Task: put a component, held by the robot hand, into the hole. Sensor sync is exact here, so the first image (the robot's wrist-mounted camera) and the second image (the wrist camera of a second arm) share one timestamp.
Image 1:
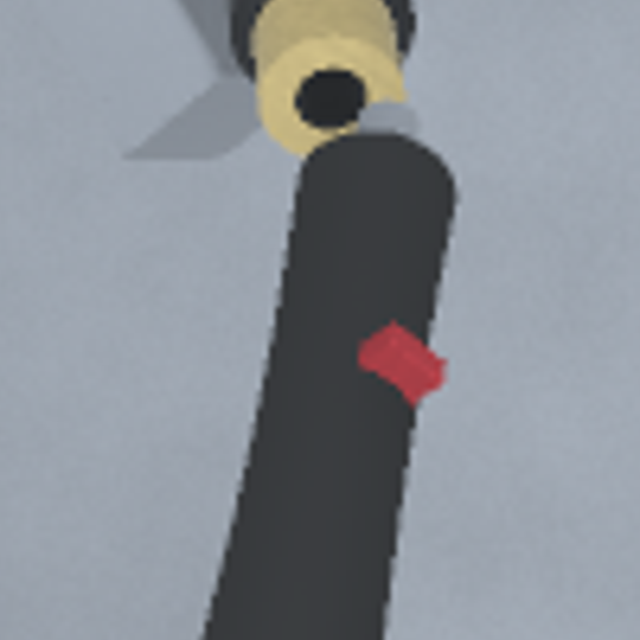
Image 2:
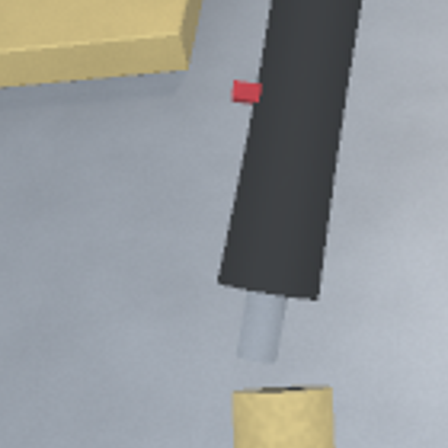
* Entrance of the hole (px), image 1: [331, 99]
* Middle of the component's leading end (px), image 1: [388, 123]
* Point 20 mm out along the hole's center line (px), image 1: [355, 286]
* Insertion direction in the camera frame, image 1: [0.00, -0.46, 0.89]
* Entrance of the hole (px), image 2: [281, 389]
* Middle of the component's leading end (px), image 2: [256, 359]
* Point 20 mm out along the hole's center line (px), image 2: [271, 178]
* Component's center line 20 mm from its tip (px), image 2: [291, 154]
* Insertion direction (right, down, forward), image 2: [0.05, 0.97, -0.24]
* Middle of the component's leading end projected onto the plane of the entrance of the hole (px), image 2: [257, 389]
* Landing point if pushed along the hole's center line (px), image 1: [385, 99]
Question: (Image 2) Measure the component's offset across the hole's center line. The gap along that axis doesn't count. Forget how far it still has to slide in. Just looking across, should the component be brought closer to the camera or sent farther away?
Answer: closer
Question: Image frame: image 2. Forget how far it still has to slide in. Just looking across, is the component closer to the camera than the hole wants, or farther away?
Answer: farther away
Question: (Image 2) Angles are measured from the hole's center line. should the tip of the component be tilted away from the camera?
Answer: no
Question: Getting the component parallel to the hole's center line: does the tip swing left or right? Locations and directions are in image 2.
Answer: Right
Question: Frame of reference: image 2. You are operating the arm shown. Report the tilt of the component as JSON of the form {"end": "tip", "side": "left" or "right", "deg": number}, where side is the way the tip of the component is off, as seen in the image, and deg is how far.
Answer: {"end": "tip", "side": "left", "deg": 12}
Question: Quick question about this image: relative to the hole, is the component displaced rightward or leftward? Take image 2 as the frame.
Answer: It's displaced leftward.
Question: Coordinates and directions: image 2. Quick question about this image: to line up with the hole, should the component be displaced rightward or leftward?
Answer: It should be displaced rightward.
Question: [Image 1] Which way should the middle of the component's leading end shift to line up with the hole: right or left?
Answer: Left
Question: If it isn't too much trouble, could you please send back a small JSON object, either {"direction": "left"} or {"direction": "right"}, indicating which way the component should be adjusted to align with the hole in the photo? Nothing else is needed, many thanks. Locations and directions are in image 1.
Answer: {"direction": "left"}
